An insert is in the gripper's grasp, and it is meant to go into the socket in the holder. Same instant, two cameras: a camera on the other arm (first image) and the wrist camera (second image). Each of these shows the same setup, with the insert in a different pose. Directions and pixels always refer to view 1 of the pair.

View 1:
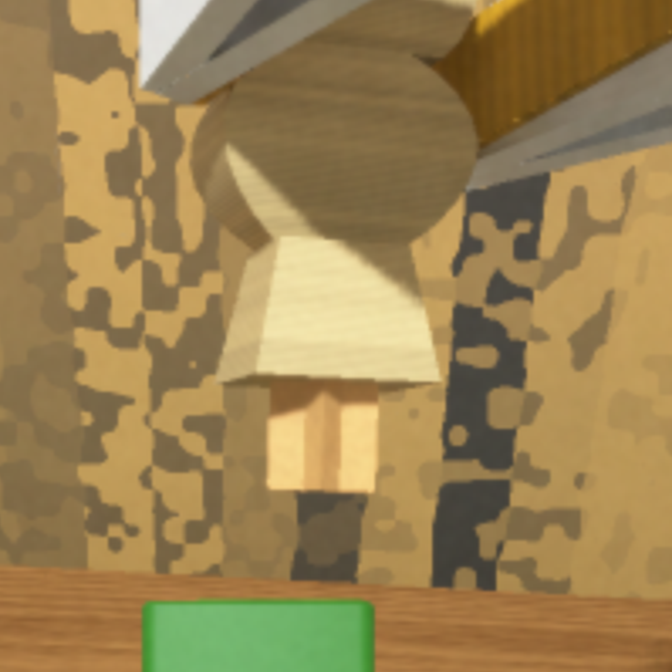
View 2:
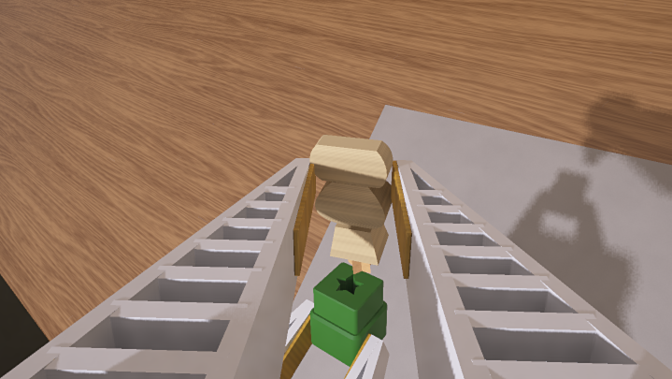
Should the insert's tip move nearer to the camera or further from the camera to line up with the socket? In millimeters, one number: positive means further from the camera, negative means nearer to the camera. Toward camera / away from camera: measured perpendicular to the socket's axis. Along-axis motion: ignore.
-0.4
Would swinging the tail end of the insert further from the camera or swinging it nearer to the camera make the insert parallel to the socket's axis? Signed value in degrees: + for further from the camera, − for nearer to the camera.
10
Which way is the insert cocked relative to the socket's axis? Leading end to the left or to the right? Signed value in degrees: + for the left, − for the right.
2
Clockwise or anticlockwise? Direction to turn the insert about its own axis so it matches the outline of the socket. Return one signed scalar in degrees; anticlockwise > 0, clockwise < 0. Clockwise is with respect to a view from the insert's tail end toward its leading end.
-16
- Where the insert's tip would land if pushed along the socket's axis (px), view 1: [321, 613]
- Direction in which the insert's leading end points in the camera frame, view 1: [-0.02, 1.00, 0.10]

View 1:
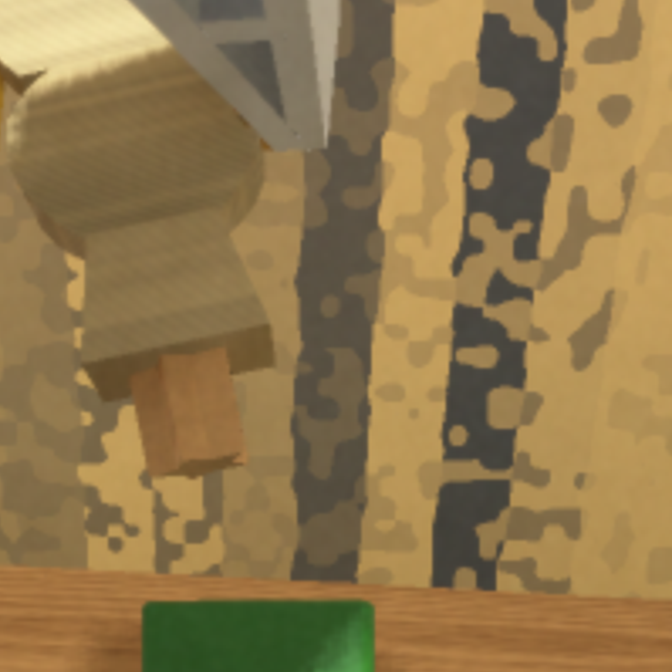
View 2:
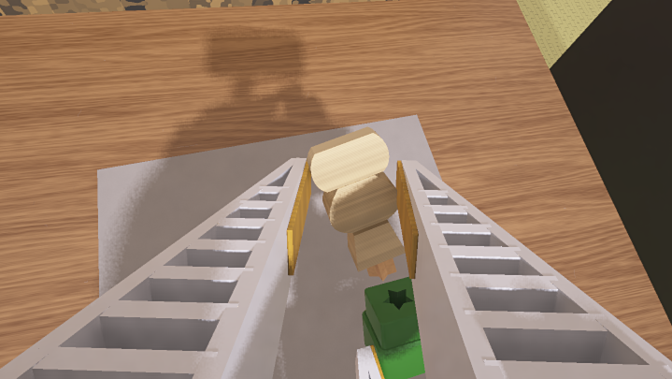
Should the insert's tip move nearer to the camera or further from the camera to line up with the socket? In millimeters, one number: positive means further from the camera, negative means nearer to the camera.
0.0
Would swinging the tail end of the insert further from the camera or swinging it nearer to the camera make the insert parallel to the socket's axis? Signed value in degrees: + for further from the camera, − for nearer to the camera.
0
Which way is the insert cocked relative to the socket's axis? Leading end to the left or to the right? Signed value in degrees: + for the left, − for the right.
-11
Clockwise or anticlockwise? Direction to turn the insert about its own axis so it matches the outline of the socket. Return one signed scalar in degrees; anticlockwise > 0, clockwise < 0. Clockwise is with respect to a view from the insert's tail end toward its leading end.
3
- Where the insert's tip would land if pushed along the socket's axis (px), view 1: [203, 612]
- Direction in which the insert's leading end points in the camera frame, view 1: [0.20, 0.98, -0.08]

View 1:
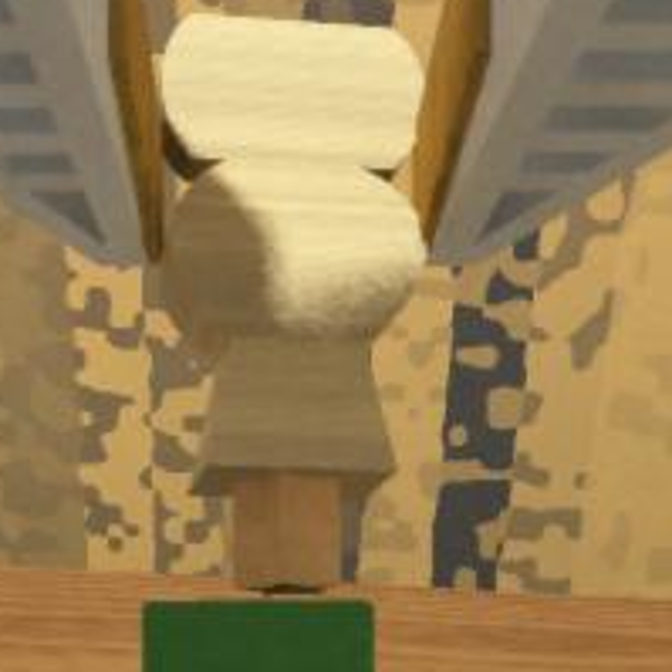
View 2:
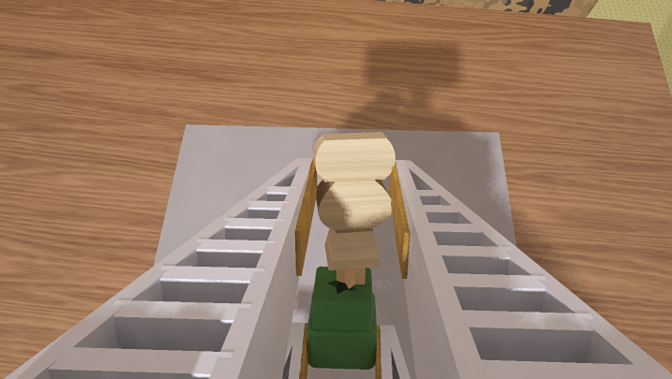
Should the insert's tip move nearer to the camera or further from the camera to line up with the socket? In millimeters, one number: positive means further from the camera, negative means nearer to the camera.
0.4
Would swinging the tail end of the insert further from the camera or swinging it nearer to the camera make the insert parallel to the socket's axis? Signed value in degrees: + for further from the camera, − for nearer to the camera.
0
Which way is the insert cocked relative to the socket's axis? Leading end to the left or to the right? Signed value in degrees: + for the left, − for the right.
0
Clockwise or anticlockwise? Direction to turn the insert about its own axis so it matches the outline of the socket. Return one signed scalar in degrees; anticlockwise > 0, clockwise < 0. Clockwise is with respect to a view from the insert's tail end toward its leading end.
-9
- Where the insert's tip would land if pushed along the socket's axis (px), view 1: [288, 612]
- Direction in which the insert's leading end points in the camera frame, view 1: [0.00, 1.00, -0.08]
